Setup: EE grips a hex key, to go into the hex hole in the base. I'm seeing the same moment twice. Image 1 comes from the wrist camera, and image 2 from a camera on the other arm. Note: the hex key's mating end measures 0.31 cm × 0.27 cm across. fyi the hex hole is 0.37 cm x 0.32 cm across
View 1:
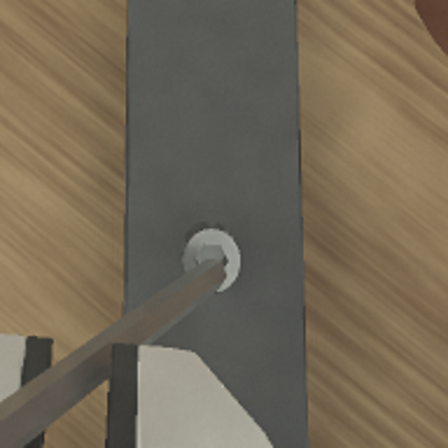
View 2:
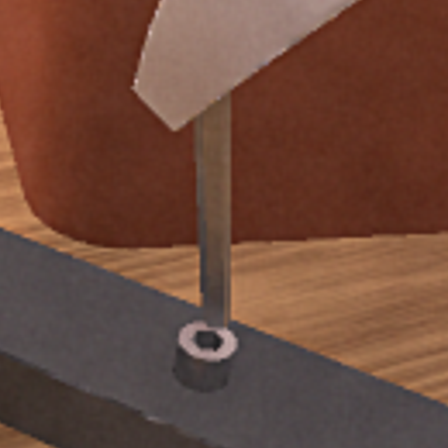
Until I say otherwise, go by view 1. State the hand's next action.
Tilt the hex key's rear end 20° to the right, pivoting on its tip. Roll it 4° anticlockwise, as seen from its rear end. Move the hex key 1 mm toward the top of the picture. Then push it straight in.

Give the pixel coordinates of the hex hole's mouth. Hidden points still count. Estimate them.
(211, 260)

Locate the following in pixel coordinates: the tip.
(213, 272)

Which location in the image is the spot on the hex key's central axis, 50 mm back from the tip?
(26, 413)

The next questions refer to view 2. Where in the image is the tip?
(216, 319)

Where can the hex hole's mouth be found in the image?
(207, 340)

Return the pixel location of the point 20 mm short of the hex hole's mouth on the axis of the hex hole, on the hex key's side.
(237, 184)

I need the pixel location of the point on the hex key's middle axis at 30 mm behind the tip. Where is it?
(212, 126)

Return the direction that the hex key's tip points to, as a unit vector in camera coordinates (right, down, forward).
[0.13, 0.54, 0.84]

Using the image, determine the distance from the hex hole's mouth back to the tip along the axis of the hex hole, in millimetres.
3 mm

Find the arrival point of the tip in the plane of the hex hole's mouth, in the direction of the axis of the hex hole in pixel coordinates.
(211, 342)

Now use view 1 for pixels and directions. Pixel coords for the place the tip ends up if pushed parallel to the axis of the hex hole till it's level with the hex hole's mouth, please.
(211, 266)

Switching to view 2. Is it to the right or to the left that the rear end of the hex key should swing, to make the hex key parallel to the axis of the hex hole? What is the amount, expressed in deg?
right, 7°

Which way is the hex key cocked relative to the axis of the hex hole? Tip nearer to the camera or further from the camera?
further

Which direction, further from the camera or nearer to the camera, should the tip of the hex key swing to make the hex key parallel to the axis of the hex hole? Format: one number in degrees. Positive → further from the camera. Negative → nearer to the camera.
-19

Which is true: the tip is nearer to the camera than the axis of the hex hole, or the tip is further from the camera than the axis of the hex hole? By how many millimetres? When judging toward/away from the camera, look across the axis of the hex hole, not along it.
0 mm
